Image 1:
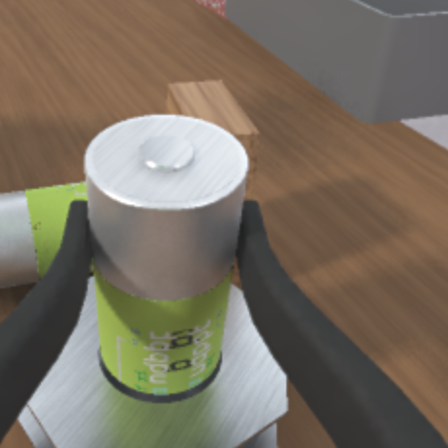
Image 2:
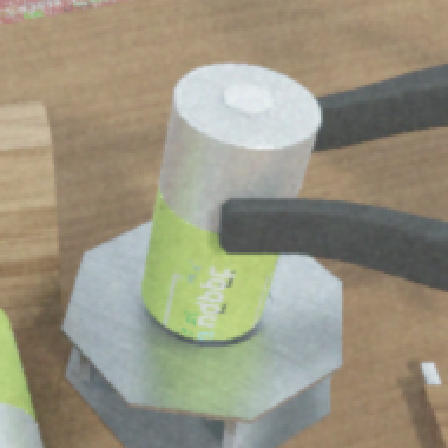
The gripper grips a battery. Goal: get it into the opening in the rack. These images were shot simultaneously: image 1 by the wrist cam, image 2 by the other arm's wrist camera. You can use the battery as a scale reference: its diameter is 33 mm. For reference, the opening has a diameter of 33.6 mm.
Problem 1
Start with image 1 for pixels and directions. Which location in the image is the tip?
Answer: [160, 342]

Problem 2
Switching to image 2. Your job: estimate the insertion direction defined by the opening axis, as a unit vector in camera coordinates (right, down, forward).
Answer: [0.02, 0.72, 0.69]

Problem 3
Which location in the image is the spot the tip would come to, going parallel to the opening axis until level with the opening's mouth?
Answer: [201, 299]

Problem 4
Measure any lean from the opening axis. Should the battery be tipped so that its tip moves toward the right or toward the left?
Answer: Its tip should move toward the right.

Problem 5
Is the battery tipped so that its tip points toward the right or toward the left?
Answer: Its tip points toward the left.

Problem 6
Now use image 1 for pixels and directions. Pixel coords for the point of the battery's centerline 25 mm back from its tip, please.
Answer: [162, 278]

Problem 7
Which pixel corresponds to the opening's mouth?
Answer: [160, 352]

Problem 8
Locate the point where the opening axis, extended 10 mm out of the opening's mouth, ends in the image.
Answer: [160, 325]

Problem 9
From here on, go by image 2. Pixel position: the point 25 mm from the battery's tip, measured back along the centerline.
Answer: [219, 224]

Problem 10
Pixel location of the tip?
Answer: [202, 295]

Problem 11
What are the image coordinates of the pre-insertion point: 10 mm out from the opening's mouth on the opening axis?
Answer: [212, 273]

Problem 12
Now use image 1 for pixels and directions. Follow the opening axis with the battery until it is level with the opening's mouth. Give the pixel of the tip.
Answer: [160, 346]

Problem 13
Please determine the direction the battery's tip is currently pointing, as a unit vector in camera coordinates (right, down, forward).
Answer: [-0.01, 0.74, 0.67]

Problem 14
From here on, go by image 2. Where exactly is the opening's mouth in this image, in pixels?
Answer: [209, 300]
